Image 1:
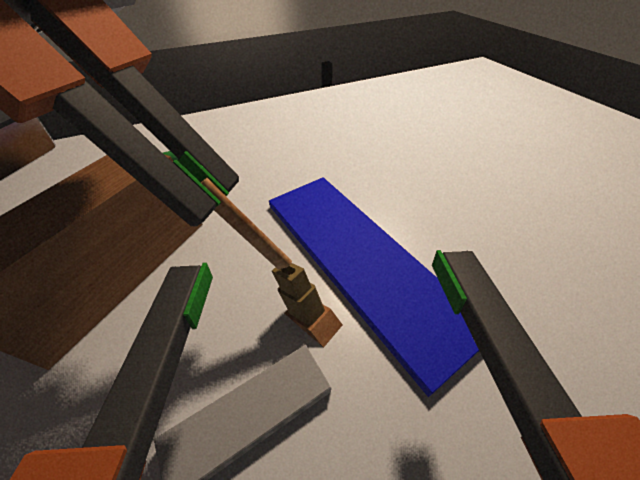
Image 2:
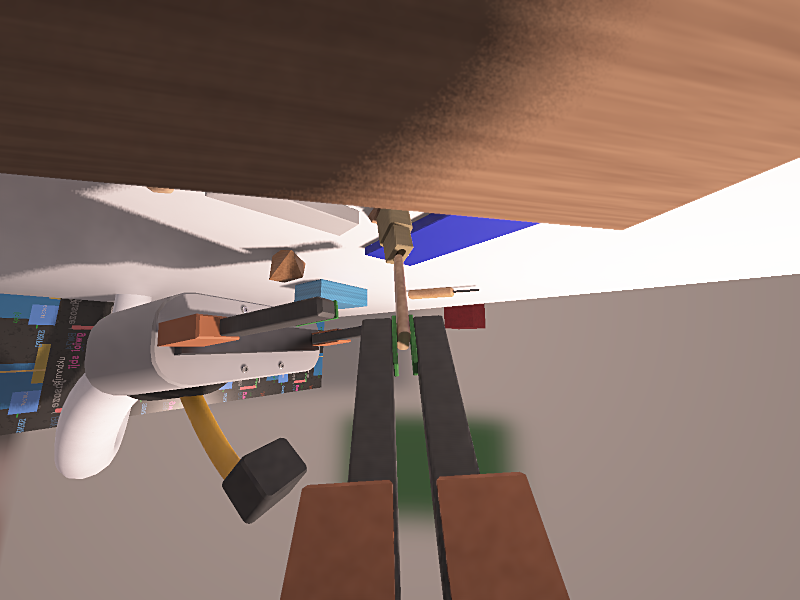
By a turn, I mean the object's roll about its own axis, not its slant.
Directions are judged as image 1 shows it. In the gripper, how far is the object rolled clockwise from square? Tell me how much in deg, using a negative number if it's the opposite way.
6
